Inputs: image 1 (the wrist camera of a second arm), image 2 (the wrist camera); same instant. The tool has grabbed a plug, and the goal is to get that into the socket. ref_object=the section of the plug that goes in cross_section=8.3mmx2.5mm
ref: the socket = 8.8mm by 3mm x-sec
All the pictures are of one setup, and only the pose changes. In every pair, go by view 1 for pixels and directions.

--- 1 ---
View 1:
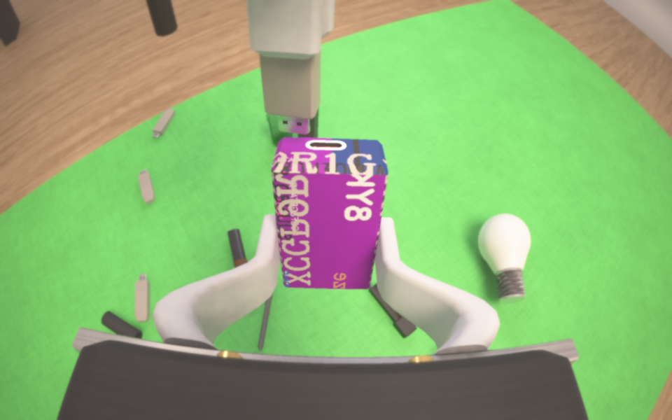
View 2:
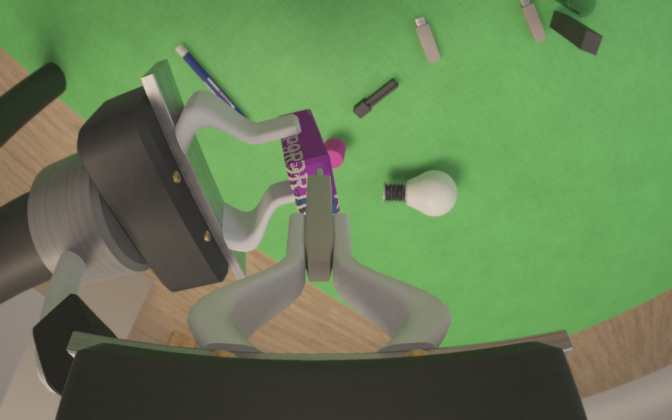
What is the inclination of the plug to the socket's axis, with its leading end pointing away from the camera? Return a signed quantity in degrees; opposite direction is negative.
10.3

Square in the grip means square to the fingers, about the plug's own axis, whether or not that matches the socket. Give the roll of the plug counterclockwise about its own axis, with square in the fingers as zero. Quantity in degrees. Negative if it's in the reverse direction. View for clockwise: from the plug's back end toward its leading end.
0.0

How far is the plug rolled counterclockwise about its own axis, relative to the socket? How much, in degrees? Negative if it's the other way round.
-10.5

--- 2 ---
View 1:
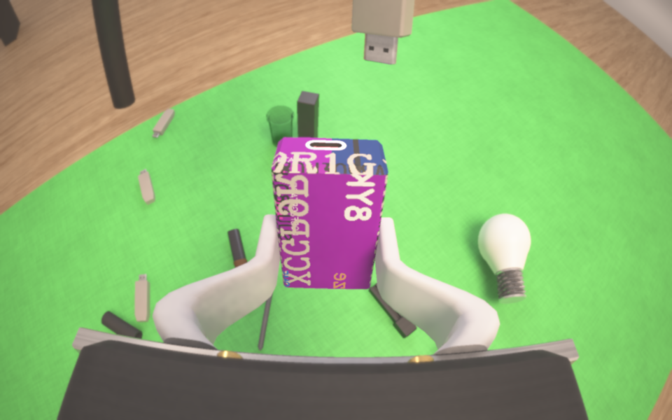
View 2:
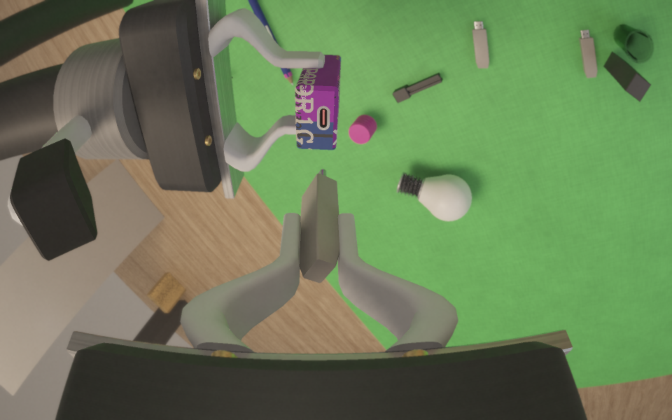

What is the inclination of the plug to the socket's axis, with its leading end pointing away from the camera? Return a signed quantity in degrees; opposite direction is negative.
-4.0

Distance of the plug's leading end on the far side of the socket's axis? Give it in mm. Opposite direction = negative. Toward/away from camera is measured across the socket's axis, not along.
0.9

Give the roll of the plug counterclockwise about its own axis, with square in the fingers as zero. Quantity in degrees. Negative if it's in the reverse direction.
-28.1

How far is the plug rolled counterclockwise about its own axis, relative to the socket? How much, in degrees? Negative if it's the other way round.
-28.1

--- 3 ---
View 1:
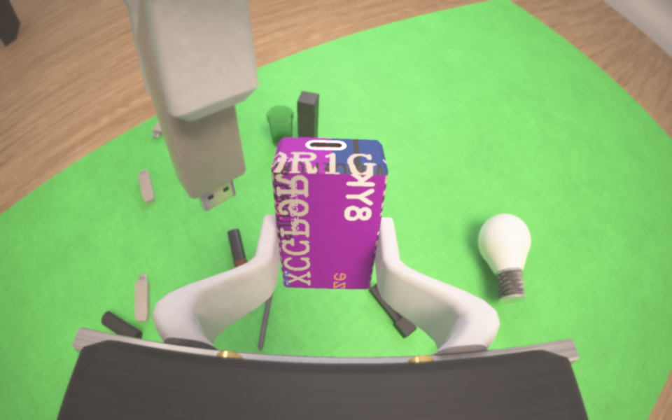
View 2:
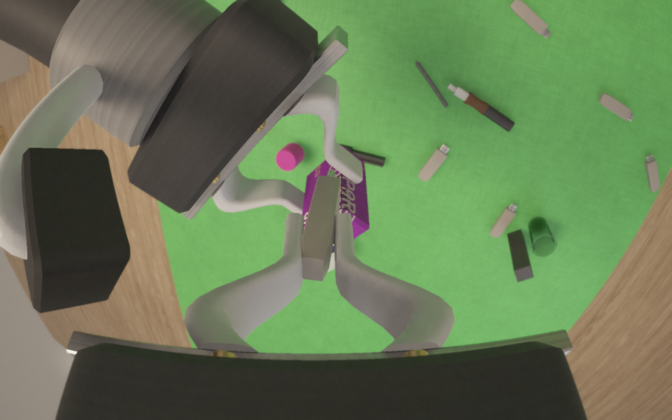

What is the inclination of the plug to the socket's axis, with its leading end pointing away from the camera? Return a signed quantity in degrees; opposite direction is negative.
7.1

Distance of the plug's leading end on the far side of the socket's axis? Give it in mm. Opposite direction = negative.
-21.4

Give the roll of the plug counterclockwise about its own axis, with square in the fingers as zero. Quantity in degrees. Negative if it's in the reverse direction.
-0.4

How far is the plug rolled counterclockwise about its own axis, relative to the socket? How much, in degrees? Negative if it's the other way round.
41.2

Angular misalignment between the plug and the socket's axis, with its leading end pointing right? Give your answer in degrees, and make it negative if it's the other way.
1.3

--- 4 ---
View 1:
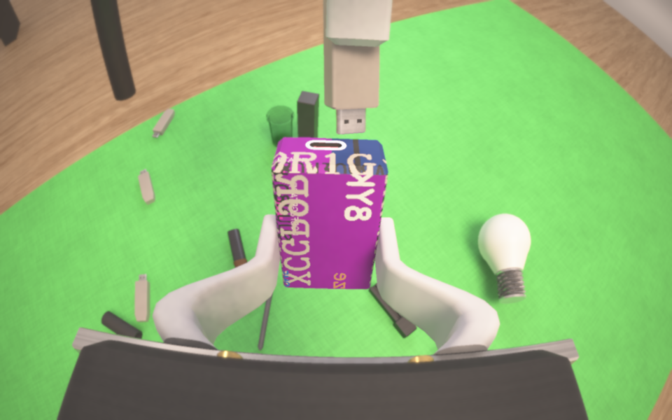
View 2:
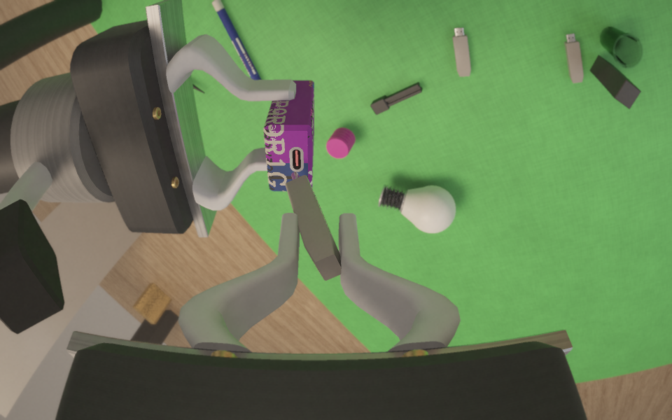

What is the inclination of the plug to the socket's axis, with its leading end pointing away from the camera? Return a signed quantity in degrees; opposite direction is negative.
-14.3

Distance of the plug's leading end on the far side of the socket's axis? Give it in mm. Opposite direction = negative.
0.4

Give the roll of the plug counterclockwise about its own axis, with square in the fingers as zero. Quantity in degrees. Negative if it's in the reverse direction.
19.3

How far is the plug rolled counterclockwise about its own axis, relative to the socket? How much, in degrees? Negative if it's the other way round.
19.0

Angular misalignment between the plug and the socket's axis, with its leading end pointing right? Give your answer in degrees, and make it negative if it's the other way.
2.5
